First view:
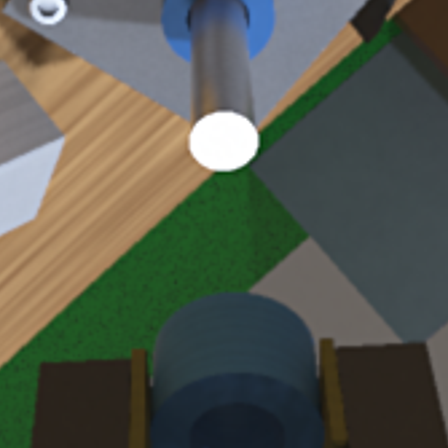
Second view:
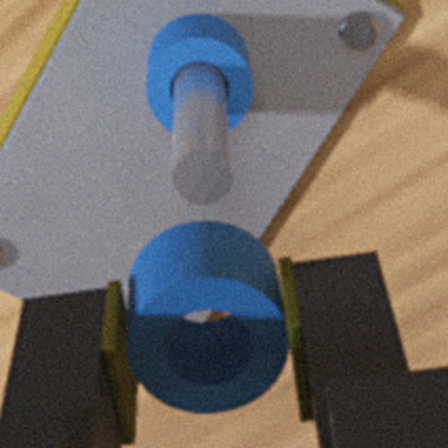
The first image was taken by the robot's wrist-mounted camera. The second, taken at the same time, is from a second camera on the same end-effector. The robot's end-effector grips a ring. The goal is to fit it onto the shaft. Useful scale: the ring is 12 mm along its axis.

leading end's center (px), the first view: (234, 355)
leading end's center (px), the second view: (203, 286)
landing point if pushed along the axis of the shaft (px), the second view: (199, 156)
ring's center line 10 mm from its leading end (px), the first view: (236, 421)
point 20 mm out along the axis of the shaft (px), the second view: (205, 245)
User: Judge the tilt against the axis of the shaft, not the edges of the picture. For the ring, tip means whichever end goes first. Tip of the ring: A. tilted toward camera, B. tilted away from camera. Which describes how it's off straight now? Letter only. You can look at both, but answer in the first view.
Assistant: B
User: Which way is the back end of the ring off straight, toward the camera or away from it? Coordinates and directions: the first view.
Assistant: Toward the camera, by 2°.
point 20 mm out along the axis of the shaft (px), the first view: (228, 239)
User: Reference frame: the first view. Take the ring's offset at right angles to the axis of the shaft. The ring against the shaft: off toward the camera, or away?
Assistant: away
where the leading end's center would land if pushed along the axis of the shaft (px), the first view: (224, 162)
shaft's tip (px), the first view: (223, 141)
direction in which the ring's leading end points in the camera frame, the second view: [-0.07, -0.54, 0.84]
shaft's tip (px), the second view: (202, 177)
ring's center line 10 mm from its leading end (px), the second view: (207, 335)
